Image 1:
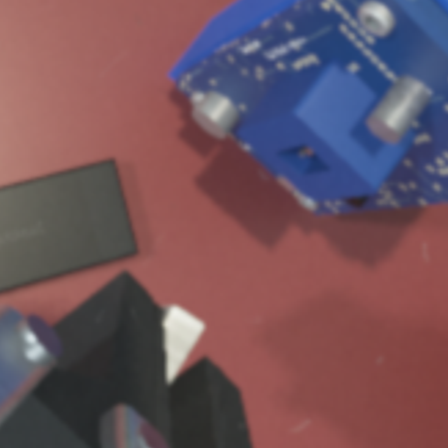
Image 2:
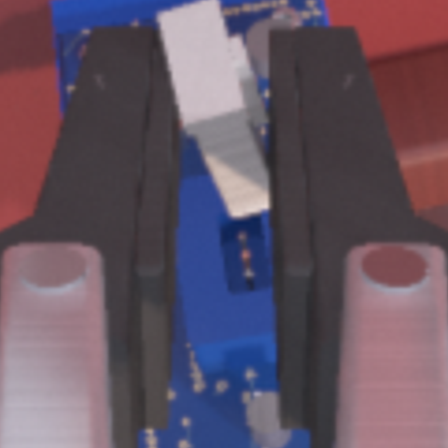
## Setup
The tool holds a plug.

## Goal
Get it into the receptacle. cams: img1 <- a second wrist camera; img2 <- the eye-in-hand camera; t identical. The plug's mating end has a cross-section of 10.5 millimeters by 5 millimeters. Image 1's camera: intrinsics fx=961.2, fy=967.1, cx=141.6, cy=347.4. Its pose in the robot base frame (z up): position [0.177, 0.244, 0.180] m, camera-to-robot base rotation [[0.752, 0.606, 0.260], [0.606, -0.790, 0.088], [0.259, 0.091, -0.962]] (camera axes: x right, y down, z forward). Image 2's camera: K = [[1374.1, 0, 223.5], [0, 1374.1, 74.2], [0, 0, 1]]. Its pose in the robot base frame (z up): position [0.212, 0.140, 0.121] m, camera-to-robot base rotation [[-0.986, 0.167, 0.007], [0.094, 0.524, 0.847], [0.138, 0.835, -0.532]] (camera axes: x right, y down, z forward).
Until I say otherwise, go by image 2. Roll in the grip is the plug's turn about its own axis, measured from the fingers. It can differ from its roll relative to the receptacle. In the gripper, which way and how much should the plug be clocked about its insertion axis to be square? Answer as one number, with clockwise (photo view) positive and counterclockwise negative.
12°
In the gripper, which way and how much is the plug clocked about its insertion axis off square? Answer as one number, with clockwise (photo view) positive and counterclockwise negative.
-12°
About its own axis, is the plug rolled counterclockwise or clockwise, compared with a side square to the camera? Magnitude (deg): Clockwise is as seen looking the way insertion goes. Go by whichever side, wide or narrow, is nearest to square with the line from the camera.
Clockwise, 7°
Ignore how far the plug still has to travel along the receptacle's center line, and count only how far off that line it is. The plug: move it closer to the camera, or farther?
Farther
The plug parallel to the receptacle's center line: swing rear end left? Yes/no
No
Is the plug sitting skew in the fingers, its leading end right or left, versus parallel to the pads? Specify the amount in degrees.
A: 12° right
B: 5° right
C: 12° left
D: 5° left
A
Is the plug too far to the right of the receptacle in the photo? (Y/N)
Y
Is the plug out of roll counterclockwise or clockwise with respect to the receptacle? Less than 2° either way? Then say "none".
Counterclockwise
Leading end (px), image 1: (181, 314)
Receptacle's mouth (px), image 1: (302, 160)
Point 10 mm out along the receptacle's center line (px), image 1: (260, 215)
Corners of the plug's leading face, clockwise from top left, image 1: (157, 303), (174, 304), (206, 325), (186, 322)
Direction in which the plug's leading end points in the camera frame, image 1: [0.52, -0.85, 0.06]
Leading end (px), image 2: (244, 167)
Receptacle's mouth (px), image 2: (244, 250)
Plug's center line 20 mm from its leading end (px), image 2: (202, 65)
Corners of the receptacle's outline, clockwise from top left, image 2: (216, 213), (259, 206), (273, 287), (228, 295)
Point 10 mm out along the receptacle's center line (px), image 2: (237, 213)
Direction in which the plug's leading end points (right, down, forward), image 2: [0.20, 0.51, 0.84]
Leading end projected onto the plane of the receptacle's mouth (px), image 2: (264, 281)
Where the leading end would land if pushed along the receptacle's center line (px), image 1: (306, 149)
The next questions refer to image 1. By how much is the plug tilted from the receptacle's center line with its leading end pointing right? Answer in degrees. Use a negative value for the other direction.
-6
